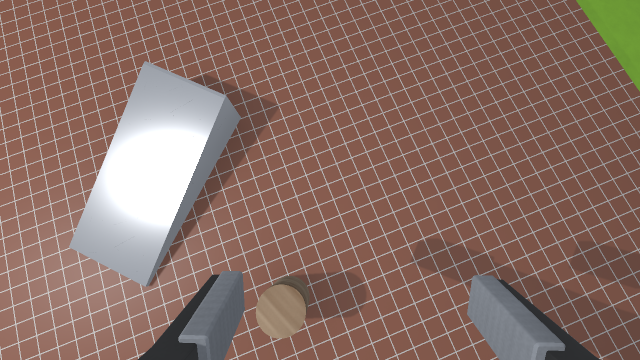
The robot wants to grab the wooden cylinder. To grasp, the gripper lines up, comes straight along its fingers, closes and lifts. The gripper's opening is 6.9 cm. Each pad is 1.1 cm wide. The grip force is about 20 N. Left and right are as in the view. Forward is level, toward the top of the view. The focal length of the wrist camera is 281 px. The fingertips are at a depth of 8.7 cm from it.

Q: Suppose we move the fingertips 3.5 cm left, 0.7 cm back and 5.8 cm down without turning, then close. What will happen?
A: It's held firmly, and lifts cleanly.

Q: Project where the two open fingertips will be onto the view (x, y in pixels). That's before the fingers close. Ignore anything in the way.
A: (206, 286) and (342, 288)

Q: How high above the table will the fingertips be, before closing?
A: 2.7 cm

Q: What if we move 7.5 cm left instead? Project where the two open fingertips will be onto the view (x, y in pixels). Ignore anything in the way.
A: (6, 290) and (225, 294)
